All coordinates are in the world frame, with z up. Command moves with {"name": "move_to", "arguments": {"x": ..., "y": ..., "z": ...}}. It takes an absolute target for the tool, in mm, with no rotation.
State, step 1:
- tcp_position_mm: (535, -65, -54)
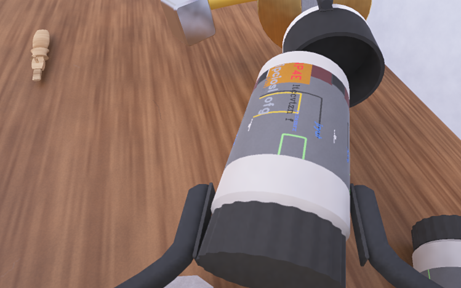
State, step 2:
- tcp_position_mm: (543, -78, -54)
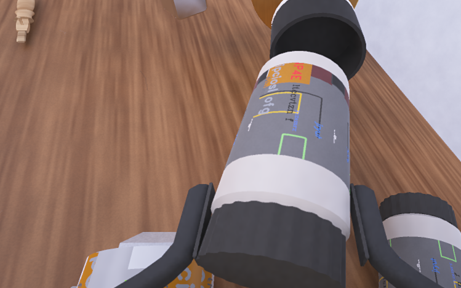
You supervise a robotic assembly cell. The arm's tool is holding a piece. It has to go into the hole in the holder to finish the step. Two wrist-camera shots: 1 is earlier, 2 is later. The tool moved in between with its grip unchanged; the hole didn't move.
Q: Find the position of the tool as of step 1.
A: (535, -65, -54)
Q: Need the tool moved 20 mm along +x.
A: {"name": "move_to", "arguments": {"x": 563, "y": -78, "z": -54}}
